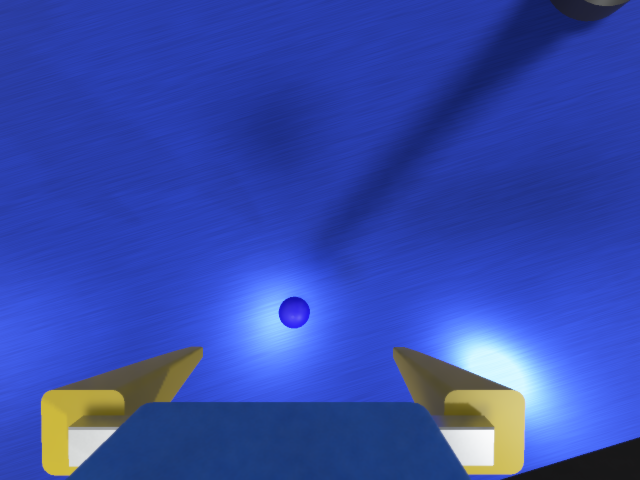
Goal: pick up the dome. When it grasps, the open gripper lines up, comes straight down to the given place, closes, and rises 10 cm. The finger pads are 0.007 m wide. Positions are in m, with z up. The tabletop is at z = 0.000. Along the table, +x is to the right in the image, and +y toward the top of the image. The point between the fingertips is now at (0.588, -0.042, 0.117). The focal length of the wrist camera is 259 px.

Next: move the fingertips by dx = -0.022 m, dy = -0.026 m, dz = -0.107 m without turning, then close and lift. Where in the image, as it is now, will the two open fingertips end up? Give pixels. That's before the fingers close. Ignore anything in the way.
(229, 327) and (337, 328)

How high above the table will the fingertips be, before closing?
0.009 m

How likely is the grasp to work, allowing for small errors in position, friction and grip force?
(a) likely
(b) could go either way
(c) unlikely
c

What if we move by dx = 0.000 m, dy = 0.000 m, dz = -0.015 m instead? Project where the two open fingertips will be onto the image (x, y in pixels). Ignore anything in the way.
(214, 340) and (385, 341)

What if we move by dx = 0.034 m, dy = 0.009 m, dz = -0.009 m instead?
(269, 329) and (446, 330)

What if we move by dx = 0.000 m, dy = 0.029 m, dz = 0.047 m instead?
(143, 332) and (431, 333)

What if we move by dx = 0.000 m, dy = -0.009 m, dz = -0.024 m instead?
(219, 349) and (382, 349)
